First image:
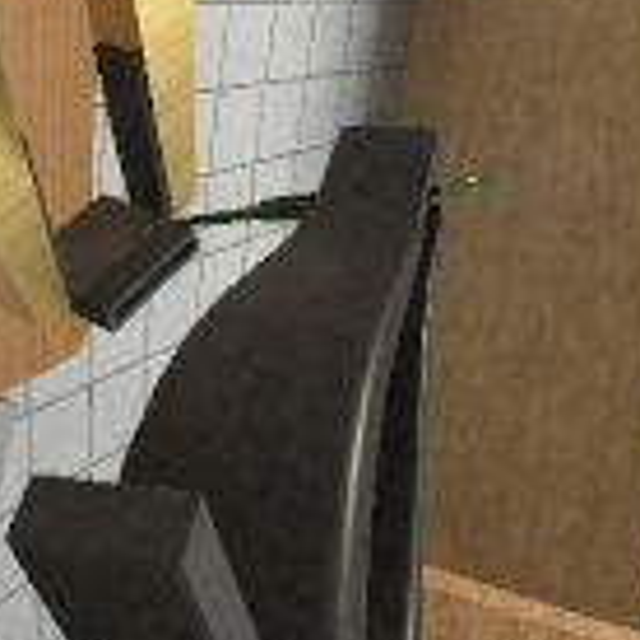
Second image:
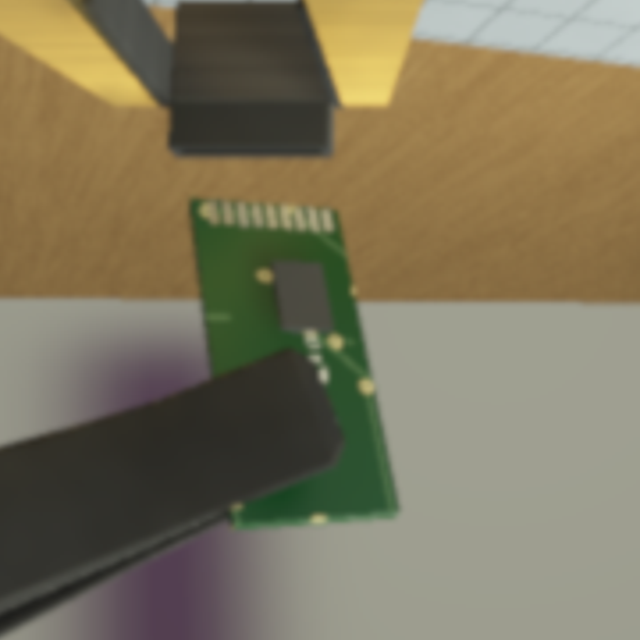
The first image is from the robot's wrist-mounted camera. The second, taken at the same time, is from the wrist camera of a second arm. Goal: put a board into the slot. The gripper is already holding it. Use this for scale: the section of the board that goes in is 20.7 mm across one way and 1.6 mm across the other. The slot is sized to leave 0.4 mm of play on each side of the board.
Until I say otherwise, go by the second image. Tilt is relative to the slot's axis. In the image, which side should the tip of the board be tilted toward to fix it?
Right
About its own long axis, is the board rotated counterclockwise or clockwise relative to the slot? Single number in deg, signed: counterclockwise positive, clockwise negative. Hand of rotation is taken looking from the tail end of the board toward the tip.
-29
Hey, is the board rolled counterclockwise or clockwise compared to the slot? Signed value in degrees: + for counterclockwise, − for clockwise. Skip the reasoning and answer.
-29
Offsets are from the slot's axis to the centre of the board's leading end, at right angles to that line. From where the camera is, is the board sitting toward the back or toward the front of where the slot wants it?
front
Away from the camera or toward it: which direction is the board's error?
Toward the camera.
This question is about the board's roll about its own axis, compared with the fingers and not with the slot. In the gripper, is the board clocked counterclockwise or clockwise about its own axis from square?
clockwise
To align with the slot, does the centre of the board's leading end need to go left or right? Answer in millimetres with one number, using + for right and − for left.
-2
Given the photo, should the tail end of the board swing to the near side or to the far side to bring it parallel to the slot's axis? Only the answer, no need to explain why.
far side
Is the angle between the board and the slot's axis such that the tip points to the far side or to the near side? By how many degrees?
far side, 19°
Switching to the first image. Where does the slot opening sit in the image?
(155, 279)
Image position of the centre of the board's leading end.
(213, 217)
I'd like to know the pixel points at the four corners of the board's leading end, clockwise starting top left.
(173, 218), (248, 206), (249, 216), (175, 229)
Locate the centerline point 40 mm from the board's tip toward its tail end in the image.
(440, 189)
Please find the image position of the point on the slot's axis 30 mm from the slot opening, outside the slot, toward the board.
(296, 337)
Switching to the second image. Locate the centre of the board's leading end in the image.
(265, 206)
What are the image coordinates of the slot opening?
(251, 152)
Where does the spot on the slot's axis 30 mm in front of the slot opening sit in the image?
(243, 349)
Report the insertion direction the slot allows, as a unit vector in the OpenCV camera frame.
[-0.01, -0.98, 0.20]
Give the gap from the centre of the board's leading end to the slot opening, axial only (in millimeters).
12 mm
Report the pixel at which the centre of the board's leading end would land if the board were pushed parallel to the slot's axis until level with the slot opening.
(268, 120)
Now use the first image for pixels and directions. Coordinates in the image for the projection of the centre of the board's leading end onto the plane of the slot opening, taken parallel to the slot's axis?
(157, 196)
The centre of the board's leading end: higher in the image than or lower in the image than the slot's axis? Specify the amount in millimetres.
higher, 13 mm
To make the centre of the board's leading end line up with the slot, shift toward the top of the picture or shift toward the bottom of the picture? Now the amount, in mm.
down, 13 mm
